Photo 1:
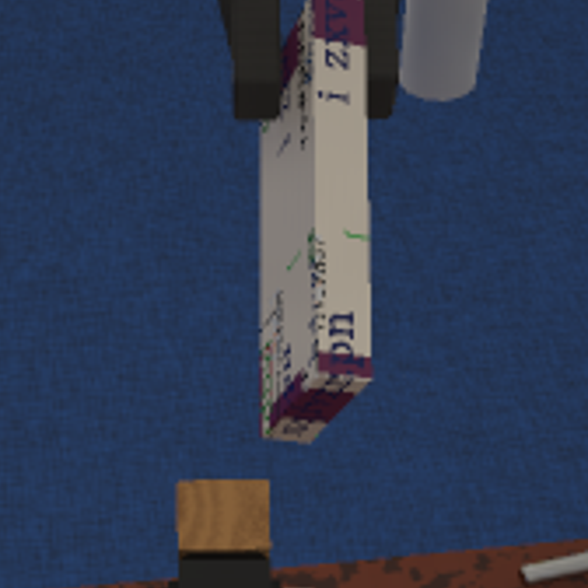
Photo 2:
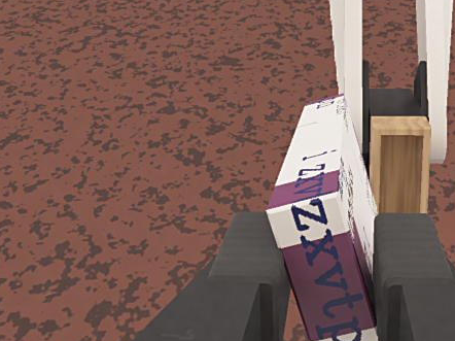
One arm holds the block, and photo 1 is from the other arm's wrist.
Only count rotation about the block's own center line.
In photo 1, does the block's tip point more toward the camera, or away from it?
toward
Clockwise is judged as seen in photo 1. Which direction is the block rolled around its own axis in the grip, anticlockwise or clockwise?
clockwise
